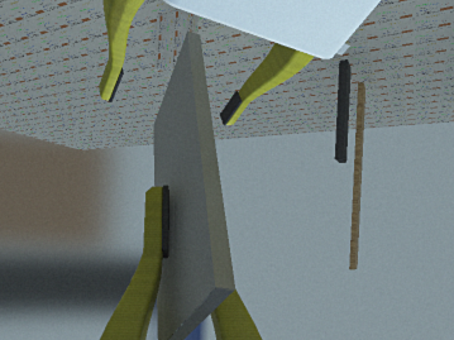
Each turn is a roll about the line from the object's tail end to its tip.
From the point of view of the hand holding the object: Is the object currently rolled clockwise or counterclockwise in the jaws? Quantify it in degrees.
18.5 deg clockwise
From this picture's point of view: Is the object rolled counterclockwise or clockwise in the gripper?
clockwise
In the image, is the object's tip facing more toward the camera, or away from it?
away
